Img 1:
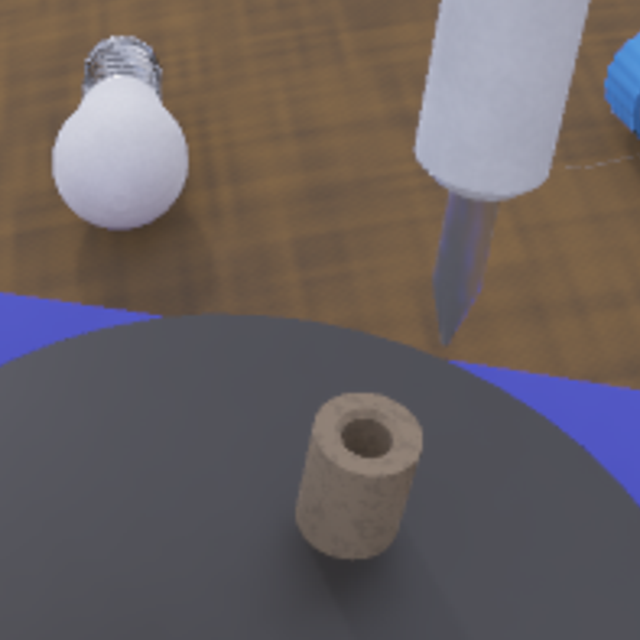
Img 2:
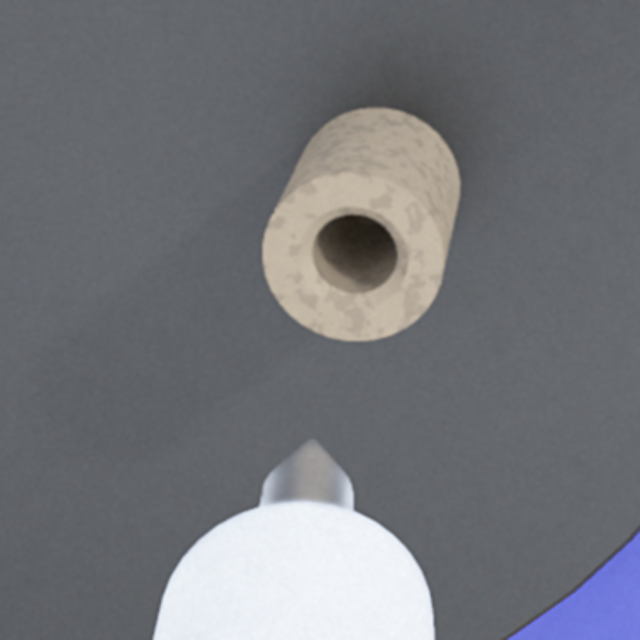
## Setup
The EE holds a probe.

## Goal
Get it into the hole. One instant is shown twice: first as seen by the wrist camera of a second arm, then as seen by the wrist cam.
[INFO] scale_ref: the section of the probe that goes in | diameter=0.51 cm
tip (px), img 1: (444, 343)
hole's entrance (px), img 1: (368, 433)
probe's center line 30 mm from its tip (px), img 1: (496, 90)
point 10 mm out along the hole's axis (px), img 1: (384, 372)
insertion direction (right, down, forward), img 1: [-0.23, 0.64, 0.73]
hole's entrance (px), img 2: (353, 258)
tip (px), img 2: (311, 444)
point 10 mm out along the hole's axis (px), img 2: (333, 315)
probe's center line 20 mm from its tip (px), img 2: (299, 601)
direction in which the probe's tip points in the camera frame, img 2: [-0.15, -0.25, 0.96]
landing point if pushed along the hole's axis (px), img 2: (348, 330)
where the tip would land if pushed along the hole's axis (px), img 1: (413, 451)
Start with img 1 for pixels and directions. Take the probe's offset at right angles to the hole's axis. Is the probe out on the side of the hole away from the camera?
No
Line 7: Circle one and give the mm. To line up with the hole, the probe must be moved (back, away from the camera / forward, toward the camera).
Back, away from the camera, 0.9 mm
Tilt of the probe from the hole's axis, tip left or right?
right
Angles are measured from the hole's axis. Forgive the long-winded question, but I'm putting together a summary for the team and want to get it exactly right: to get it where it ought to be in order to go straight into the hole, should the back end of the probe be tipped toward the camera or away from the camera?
Toward
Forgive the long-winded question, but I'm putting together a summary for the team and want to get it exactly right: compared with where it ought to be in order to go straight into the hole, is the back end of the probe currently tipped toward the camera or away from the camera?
Away
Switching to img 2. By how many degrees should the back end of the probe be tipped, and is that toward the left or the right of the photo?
5°, toward the left.
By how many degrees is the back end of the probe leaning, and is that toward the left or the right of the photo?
5°, toward the right.
